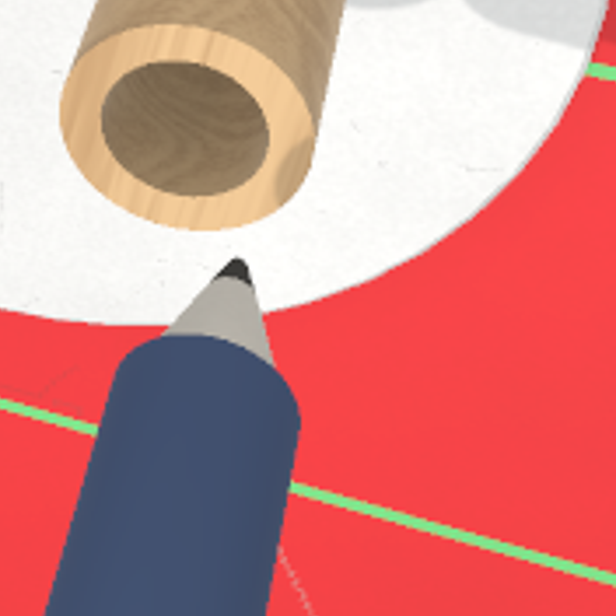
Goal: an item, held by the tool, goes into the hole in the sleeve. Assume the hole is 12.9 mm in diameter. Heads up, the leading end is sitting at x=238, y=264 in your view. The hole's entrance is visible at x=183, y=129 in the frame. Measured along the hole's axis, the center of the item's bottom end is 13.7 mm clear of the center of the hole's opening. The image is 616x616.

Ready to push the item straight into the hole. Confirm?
Not yet. Shift the item 6.4 mm to the left and 1.7 mm toward the viewer. Then slide it straight in.
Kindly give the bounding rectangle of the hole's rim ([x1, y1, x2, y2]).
[101, 60, 268, 196]
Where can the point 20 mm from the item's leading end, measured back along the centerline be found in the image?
x=200, y=425
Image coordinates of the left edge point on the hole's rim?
x=102, y=107
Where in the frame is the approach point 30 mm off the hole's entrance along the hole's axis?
x=119, y=345
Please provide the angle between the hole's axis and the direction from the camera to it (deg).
33
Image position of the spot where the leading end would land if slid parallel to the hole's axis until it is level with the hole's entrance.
x=261, y=169
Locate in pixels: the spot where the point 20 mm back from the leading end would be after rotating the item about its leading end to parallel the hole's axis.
x=200, y=425
